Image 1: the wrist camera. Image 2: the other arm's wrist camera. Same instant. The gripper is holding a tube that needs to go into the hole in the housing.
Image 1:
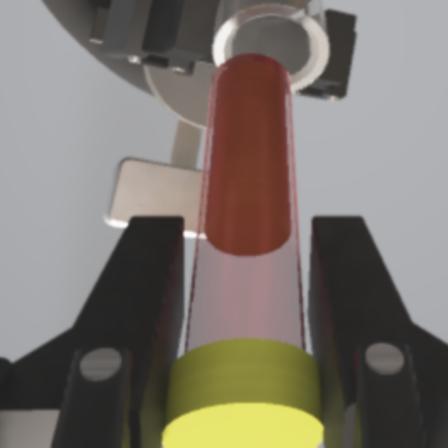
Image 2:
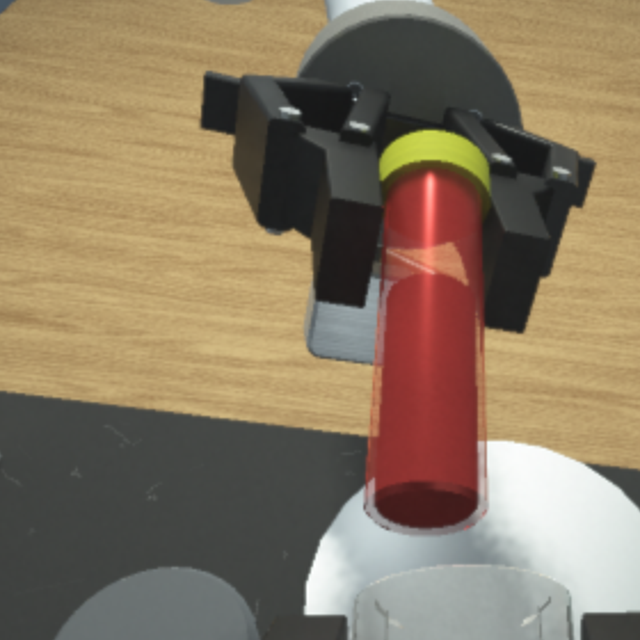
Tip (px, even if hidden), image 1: (251, 81)
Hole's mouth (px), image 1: (271, 53)
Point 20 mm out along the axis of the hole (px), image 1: (272, 103)
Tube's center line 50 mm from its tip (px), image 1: (247, 259)
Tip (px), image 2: (426, 514)
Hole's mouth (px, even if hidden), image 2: (463, 602)
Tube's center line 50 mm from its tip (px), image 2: (432, 278)
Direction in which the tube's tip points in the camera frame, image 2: [0.05, 0.82, -0.57]
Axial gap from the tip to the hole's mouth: 15 mm
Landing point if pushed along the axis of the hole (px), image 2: (424, 606)
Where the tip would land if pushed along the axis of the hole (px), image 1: (252, 45)
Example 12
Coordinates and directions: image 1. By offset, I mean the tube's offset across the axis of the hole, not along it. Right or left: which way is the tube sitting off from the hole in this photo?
left
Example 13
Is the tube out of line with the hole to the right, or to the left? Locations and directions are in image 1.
left
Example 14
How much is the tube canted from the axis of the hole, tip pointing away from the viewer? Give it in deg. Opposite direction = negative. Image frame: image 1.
0
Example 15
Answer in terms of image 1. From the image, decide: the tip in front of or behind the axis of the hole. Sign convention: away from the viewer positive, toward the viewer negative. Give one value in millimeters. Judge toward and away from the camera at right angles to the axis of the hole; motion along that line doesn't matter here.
-3
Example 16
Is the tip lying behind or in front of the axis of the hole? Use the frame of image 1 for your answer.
In front
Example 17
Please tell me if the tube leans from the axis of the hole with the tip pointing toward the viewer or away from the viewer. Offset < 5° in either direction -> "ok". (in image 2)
ok
